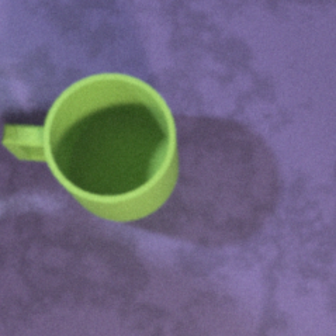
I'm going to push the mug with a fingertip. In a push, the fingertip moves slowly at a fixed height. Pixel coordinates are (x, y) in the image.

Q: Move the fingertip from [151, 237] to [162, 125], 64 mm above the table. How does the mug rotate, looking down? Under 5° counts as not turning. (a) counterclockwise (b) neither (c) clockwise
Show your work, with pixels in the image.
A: In the image, it goes mostly up.
The center of mass is at [108, 153]. Projected to the push's height, it's at [102, 142].
The push's line passes right of the center of mass.
Pushing up, right of the center of mass, turns it counterclockwise.
Answer: a
